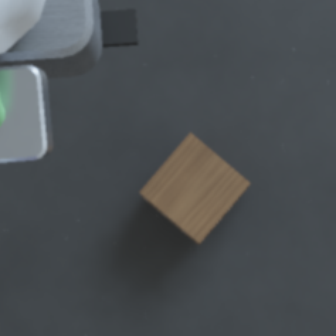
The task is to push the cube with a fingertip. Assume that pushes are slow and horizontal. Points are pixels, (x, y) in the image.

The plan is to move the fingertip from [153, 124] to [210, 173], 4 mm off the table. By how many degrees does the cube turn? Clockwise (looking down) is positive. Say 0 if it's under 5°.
46
